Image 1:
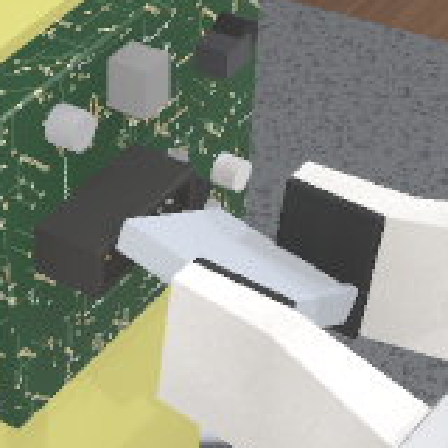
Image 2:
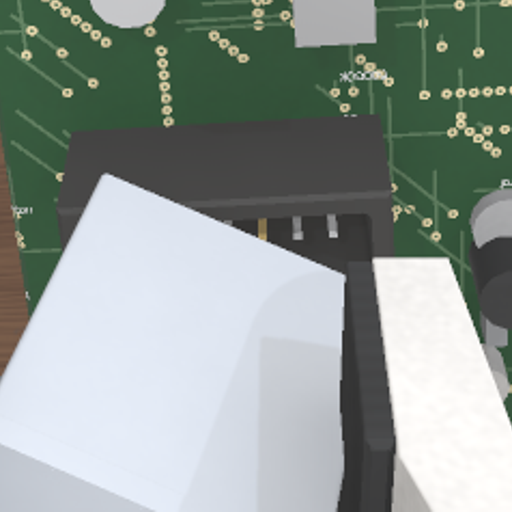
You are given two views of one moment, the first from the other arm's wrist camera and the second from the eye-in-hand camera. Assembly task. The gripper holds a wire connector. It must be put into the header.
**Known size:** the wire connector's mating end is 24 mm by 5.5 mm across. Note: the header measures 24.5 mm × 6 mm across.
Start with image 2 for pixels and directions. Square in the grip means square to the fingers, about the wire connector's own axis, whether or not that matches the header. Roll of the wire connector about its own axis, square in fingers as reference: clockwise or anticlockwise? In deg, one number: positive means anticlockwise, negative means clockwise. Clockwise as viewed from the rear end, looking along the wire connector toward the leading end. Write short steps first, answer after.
Across its leading end, its midline runs from (94, 195) to (366, 311)
Square in the fingers, that would run from (88, 233) to (376, 272)
So it's rolled about 19° clockwise
Answer: -19
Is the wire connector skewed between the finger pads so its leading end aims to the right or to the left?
Right
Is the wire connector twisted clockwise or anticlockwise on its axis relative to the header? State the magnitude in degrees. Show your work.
Across its leading end, its midline runs from (94, 195) to (366, 311)
Matched to the header, that would run from (89, 242) to (377, 263)
So it's rolled about 24° clockwise
Answer: 24° clockwise
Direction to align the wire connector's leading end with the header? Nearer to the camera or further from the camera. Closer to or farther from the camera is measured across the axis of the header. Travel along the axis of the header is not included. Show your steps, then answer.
Image 2: leading end at (229, 252), header at (227, 250)
Image 1: leading end at (168, 227), header at (148, 232)
Let g be the gap along the axis, d the offset away from image 2's camera, and s the offset to the right in image 2
s ≈ 0.2 mm
In image 2 it looks 0.2 mm out along the axis: 0.58 g + 0.81 d = 0.2
In image 1 it looks 2.7 mm out along the axis: 0.9 g + 0.28 d + 0.34 s = 2.7
Solving: g = 3.7 mm, d = -2.4 mm
Answer: Further
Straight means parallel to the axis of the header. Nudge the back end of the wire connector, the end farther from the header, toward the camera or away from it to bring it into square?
Toward the camera
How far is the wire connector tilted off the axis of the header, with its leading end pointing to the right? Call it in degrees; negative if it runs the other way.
12
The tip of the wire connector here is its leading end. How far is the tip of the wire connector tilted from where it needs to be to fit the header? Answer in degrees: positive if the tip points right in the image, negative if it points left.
+12°
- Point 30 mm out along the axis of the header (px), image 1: (308, 299)
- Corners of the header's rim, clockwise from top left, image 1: (104, 257), (189, 180), (189, 208), (105, 285)
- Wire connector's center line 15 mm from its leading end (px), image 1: (235, 271)
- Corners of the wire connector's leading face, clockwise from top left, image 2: (104, 169), (379, 287), (354, 334), (85, 219)
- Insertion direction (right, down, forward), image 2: [0.01, -0.40, 0.92]
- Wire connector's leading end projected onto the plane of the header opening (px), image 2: (230, 226)
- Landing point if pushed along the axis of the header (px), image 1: (149, 219)
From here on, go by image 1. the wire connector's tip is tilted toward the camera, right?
no
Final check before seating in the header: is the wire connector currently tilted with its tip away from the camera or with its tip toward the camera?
It is tilted with its tip 8° away from the camera.
